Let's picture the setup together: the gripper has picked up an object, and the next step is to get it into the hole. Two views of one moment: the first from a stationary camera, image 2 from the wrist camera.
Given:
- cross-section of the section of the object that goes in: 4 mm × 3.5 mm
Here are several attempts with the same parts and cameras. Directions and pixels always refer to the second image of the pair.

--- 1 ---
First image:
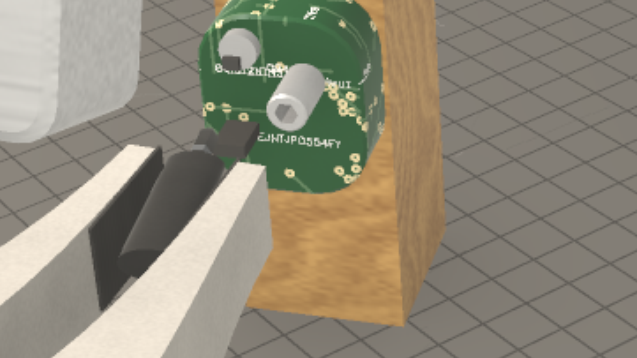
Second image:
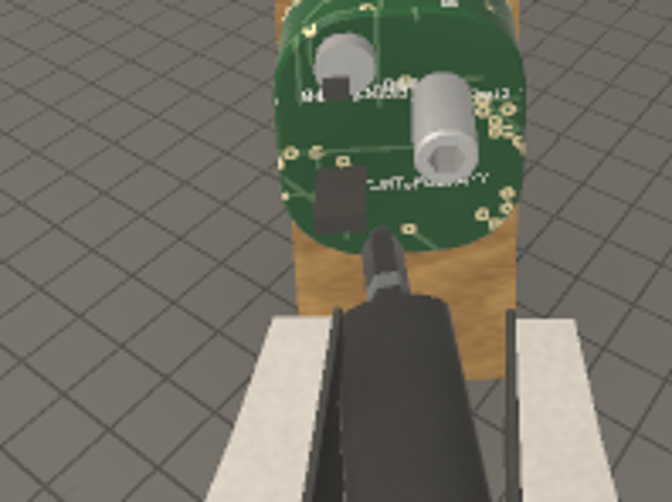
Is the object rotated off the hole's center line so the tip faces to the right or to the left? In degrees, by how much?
6° left
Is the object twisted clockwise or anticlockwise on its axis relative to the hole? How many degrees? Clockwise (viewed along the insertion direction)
1° anticlockwise
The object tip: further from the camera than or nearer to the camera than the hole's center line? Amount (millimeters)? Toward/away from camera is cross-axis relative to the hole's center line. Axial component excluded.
6.1 mm nearer
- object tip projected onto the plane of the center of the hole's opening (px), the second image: [380, 119]

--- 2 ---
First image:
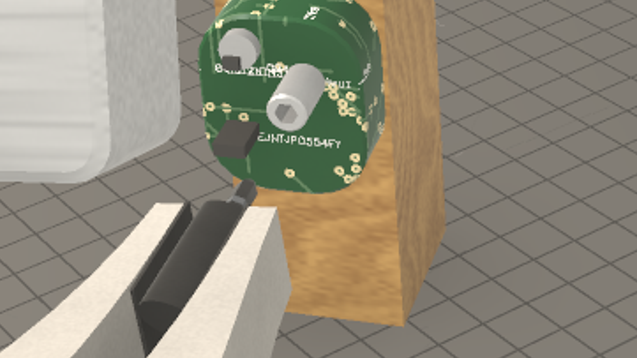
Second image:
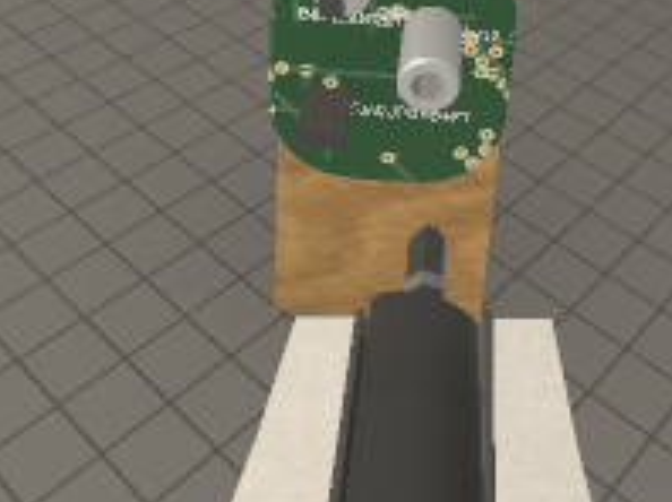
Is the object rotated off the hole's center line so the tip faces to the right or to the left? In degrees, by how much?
1° left
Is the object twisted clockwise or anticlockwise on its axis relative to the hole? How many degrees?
18° clockwise
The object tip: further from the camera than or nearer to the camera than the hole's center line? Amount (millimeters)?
0.2 mm nearer
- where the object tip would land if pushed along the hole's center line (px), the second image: [437, 86]

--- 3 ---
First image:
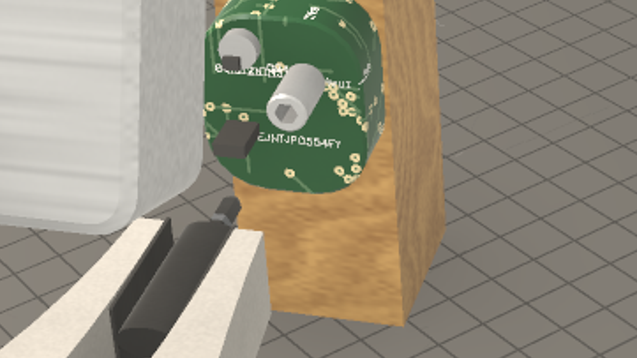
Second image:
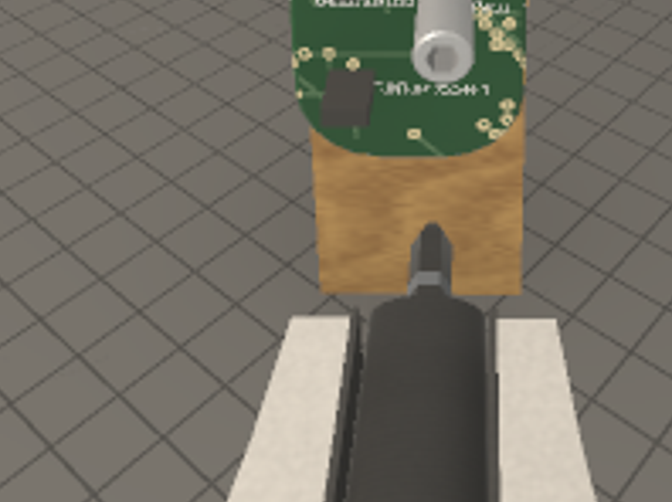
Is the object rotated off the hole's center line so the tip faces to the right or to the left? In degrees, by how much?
0°
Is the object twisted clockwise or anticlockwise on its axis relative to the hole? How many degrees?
0°
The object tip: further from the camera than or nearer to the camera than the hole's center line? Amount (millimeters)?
0.0 mm
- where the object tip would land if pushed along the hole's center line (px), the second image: [442, 59]
